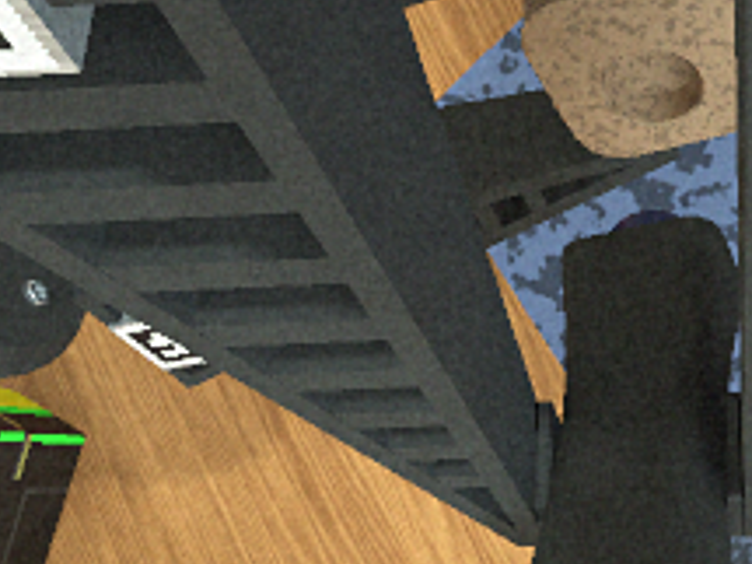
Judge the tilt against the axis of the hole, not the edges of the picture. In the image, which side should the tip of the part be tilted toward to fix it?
Left

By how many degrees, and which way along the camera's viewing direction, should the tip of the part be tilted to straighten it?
8° toward the camera

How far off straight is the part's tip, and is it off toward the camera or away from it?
8°, away from the camera

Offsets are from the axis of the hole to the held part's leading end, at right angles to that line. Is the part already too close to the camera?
No

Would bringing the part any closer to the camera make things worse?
No

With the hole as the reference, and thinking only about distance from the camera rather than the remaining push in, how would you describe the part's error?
Further from the camera than the target
